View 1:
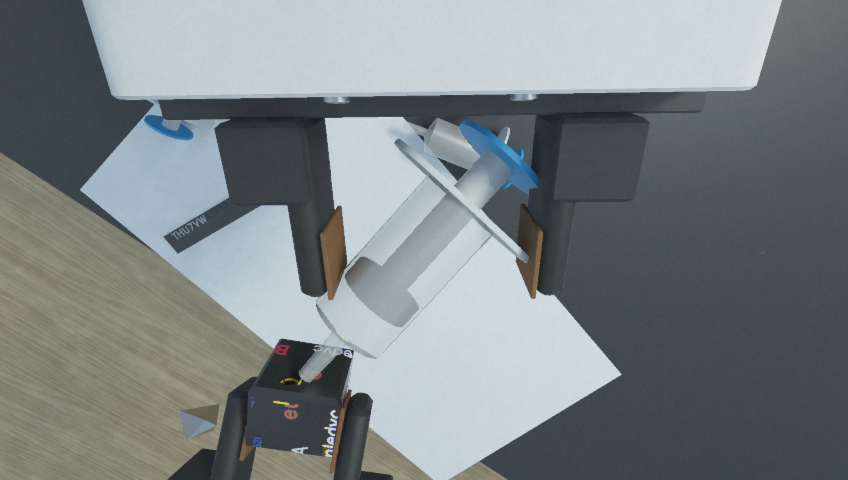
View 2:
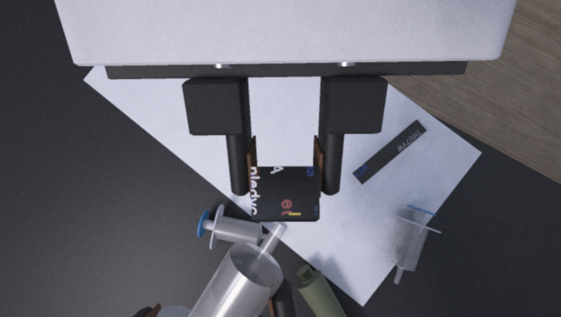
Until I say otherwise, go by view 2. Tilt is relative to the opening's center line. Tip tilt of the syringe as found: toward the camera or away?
As found, the tip is tilted 12.4° toward the camera.
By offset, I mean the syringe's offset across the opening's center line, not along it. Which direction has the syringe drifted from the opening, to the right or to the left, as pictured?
It has drifted to the left.
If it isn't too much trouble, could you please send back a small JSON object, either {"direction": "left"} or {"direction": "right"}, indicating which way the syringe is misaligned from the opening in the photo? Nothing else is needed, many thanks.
{"direction": "left"}
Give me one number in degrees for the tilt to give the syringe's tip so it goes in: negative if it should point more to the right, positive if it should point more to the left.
+31.9°
